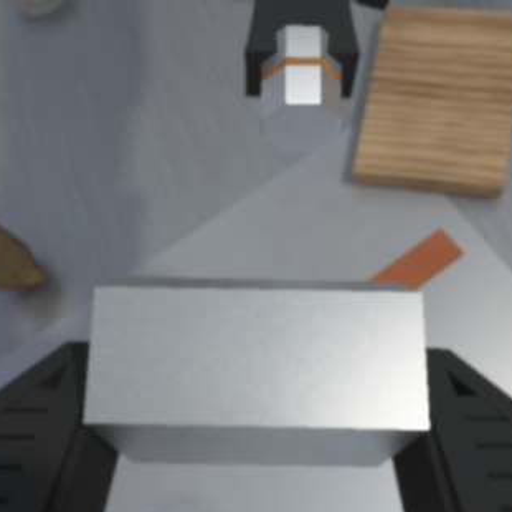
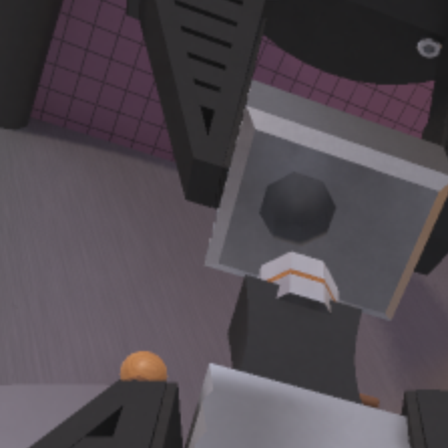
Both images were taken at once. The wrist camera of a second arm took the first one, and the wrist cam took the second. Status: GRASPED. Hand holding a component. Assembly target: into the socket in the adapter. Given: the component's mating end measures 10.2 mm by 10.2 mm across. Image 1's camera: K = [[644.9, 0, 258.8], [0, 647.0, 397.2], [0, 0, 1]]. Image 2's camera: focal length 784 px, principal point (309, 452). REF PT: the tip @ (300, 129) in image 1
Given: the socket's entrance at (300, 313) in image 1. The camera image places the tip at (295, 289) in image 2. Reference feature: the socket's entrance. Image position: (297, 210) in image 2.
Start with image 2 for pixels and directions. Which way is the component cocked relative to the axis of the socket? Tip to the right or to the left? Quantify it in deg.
0°
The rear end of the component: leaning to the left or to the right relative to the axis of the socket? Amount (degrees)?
0°
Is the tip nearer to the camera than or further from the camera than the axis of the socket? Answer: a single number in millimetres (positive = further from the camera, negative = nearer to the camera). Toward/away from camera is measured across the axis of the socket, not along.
0.1
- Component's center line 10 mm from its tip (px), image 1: (300, 63)
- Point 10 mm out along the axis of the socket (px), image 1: (300, 237)
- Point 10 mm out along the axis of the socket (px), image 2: (296, 238)
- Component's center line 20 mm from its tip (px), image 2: (292, 376)
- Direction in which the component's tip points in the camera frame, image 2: [0.00, -0.63, 0.77]
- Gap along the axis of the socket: 25.4 mm
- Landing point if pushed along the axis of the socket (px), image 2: (297, 211)
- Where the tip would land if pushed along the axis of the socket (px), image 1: (300, 314)
